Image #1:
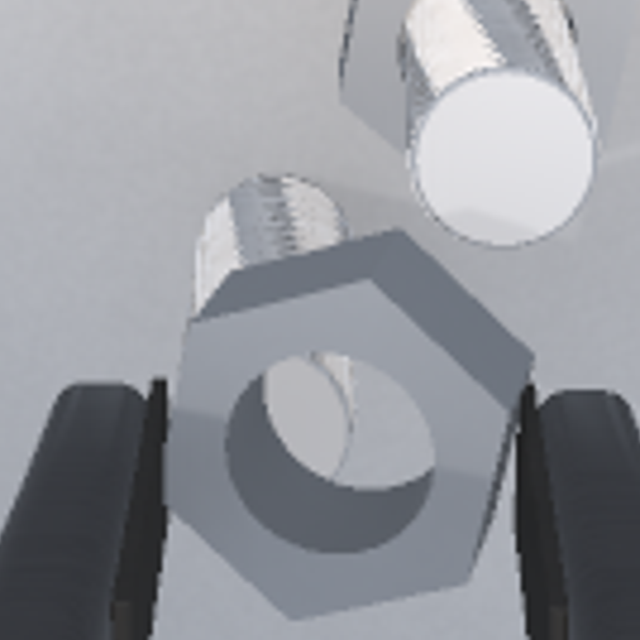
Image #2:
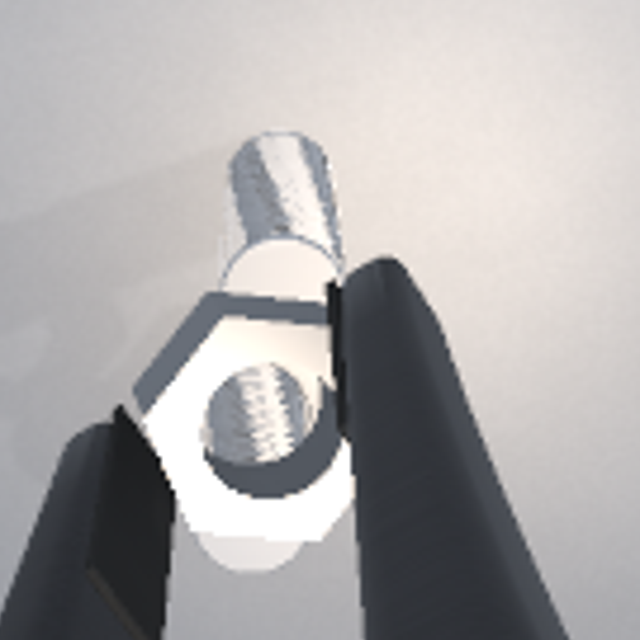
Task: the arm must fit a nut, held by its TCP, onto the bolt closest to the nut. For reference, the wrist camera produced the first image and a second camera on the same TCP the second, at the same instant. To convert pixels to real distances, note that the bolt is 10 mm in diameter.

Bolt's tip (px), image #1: (261, 430)
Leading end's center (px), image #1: (363, 394)
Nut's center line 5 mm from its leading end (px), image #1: (343, 429)
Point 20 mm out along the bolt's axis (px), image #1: (248, 587)
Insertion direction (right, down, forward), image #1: [0.02, -0.39, 0.92]
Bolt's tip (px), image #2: (282, 295)
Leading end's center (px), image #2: (252, 398)
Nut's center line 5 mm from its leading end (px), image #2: (263, 417)
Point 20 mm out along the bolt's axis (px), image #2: (285, 393)
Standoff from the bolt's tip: 5.3 mm
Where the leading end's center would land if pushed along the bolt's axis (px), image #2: (253, 373)
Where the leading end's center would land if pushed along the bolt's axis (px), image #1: (363, 358)
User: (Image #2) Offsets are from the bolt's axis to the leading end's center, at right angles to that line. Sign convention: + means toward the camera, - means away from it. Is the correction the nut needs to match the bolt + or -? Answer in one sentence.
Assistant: The correction is +.
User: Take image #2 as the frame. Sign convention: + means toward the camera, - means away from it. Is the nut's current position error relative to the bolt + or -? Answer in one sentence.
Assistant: The error is -.
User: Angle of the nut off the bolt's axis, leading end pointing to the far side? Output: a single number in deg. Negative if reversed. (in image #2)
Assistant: +6.1
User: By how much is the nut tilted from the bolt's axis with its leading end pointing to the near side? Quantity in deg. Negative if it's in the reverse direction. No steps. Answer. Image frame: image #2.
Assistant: -6.1
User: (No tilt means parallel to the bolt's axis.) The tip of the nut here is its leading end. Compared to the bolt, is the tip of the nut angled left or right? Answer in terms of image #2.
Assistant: Left.
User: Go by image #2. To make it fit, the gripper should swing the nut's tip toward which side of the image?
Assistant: Right
